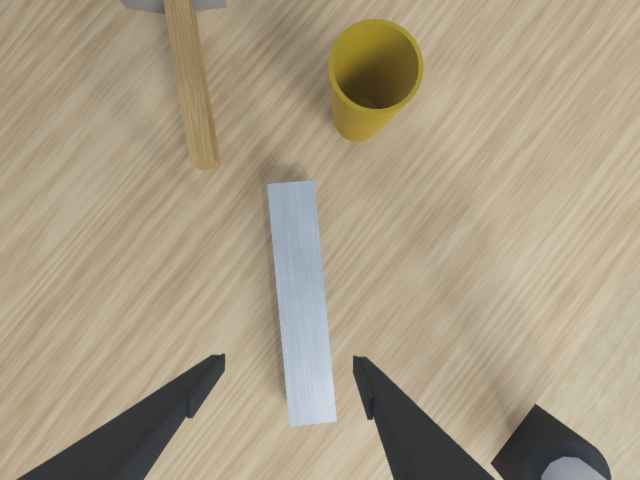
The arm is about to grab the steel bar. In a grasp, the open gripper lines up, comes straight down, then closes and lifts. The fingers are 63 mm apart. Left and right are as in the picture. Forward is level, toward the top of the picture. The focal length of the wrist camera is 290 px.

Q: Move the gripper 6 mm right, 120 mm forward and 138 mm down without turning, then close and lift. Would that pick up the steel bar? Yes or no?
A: No

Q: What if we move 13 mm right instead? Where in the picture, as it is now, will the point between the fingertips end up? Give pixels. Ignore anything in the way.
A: [315, 362]

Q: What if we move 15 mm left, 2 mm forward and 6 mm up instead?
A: [257, 364]

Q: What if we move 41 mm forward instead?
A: [289, 280]

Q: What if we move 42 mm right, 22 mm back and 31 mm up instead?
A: [389, 450]

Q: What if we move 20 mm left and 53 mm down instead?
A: [266, 330]

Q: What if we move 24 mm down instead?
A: [292, 345]

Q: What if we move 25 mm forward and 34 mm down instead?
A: [293, 299]

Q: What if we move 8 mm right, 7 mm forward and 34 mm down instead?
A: [306, 328]
